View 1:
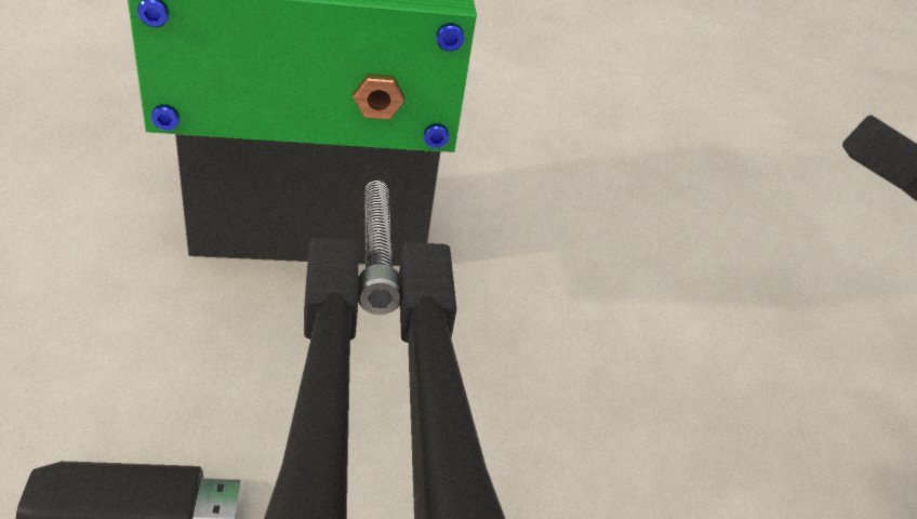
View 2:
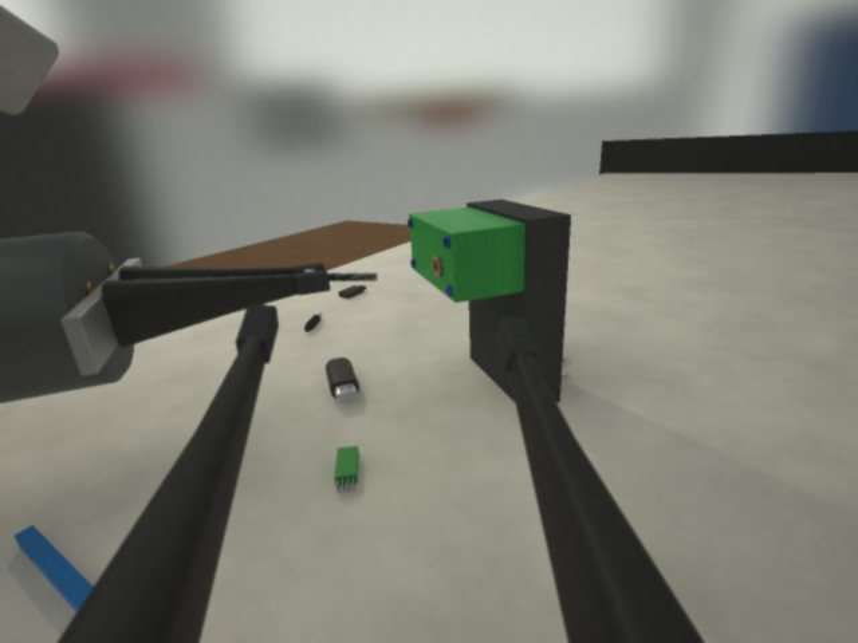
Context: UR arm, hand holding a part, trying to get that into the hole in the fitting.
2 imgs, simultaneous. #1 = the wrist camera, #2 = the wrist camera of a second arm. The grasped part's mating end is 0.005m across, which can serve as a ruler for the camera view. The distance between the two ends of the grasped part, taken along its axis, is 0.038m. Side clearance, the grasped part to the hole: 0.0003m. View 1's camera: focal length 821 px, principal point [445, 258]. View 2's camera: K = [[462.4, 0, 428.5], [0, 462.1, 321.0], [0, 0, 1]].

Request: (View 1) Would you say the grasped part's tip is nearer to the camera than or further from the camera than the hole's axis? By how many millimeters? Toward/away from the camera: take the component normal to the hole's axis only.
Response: further, 0.9 mm

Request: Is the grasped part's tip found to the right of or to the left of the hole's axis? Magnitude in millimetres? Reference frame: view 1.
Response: left, 0.8 mm

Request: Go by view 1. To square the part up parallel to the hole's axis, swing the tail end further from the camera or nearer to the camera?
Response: further
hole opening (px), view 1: [379, 100]
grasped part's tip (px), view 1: [376, 190]
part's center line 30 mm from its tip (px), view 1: [379, 271]
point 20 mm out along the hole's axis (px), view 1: [379, 147]
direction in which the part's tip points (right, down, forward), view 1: [-0.08, -0.56, 0.83]
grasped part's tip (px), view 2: [376, 277]
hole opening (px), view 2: [435, 267]
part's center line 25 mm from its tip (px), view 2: [330, 277]
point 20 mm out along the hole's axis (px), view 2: [401, 272]
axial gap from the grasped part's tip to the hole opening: 34.2 mm
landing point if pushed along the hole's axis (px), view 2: [435, 268]
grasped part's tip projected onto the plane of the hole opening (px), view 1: [375, 103]
